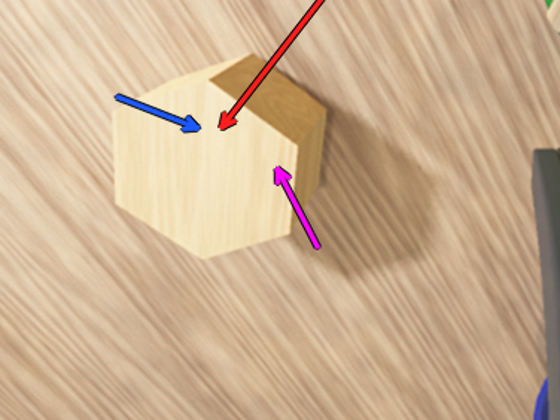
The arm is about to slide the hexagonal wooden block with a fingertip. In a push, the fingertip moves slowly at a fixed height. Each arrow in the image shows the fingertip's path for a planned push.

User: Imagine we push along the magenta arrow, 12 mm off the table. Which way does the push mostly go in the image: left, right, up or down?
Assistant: up

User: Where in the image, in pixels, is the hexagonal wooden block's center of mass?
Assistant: [228, 153]

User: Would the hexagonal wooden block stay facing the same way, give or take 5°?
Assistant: No.
